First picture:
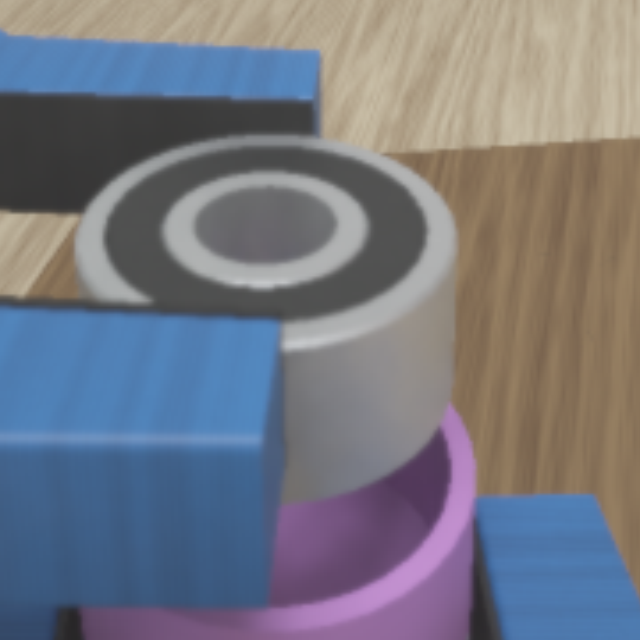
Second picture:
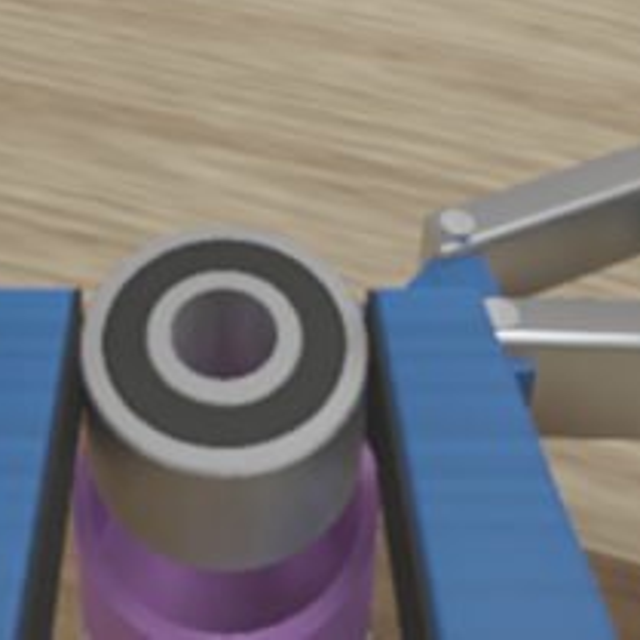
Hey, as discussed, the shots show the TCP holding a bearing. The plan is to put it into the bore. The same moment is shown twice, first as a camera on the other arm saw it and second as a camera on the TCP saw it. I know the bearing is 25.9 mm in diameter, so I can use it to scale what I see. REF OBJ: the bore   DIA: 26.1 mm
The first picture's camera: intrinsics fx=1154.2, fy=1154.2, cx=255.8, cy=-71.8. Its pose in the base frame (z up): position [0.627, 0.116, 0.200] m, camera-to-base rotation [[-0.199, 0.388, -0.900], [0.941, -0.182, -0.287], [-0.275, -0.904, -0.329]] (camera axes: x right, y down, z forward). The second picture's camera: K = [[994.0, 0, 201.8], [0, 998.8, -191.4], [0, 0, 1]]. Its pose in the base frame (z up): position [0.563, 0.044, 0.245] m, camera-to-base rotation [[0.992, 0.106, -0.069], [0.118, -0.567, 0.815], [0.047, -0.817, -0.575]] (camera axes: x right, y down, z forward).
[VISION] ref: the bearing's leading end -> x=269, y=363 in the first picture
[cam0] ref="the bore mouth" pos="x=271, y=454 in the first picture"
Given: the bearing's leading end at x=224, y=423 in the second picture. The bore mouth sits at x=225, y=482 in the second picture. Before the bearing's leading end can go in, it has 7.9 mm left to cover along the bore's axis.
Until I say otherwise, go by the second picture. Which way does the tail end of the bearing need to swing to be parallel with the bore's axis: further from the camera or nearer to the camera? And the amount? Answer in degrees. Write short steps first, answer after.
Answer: Leading end at x=224, y=423
10 mm back along its center line: x=223, y=344
If it were straight, that would be at x=223, y=344
The difference has a component of 0.0 px nearer to the camera
At about 9.57 px/mm, that's 0.0 / 9.57 = 0.0 mm
Its tail end leans asin(0.0 / 10) = 0° that way
Answer: 0°
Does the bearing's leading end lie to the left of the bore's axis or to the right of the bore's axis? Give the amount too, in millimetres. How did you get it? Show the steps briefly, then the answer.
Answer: Leading end at x=224, y=423, bore at x=225, y=482
Gap along the axis ≈ 7.9 mm
Pushed straight in, it lands at x=225, y=481
Its miss has a component of 0.4 px to the left
Scale that way ≈ 10.34 px/mm
Offset = 0.4 / 10.34 = 0.0 mm
Answer: 0.0 mm
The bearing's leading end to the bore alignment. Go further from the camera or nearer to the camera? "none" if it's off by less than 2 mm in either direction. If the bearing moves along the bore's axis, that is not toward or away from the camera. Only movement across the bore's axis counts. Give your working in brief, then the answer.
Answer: The second picture: leading end at x=224, y=423, bore at x=225, y=482
The first picture: leading end at x=269, y=363, bore at x=271, y=454
Let g be the gap along the axis, d the offset away from the second picture's camera, and s the offset to the right in the second picture
s ≈ 0.0 mm
In the second picture it looks 4.6 mm out along the axis: 0.57 g + 0.82 d = 4.6
In the first picture it looks 5.9 mm out along the axis: 0.74 g - 0.08 d - 0.67 s = 5.9
Solving: g = 8.0 mm, d = 0.1 mm
Answer: none
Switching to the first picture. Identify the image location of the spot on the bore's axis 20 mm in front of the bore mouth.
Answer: x=264, y=215
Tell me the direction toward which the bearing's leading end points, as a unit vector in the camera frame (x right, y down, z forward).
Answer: [0.03, 0.95, 0.31]
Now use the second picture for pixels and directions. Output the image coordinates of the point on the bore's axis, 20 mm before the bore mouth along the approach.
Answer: x=224, y=326
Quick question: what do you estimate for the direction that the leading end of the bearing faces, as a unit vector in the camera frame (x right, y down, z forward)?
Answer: [0.01, 0.93, 0.36]
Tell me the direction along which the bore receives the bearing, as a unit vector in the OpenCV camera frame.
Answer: [0.01, 0.93, 0.36]
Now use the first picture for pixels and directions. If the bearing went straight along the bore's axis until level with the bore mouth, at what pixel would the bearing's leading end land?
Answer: x=271, y=453
